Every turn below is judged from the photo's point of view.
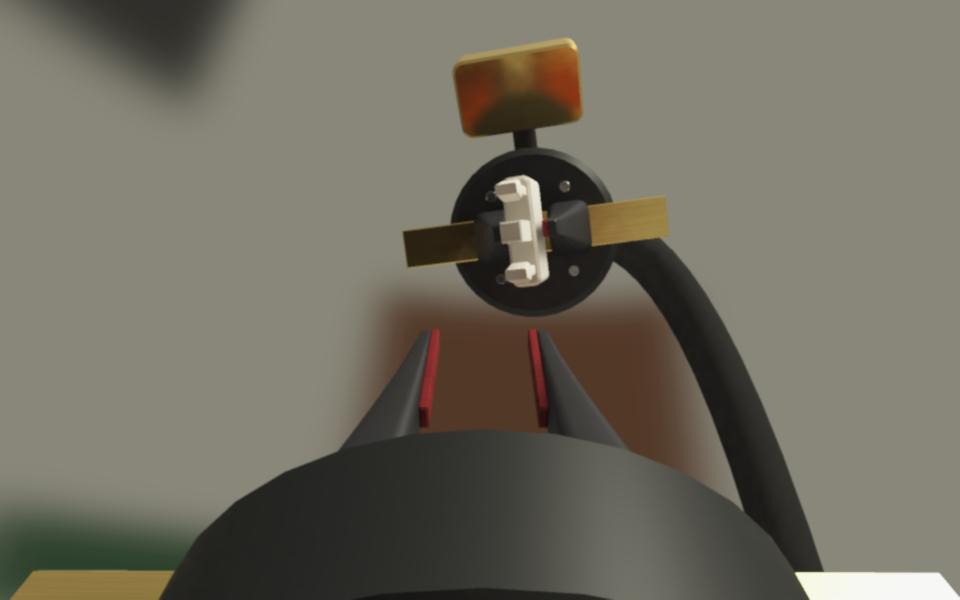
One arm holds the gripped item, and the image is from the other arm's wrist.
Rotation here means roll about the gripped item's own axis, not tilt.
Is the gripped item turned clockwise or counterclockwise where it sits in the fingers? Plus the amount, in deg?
0°
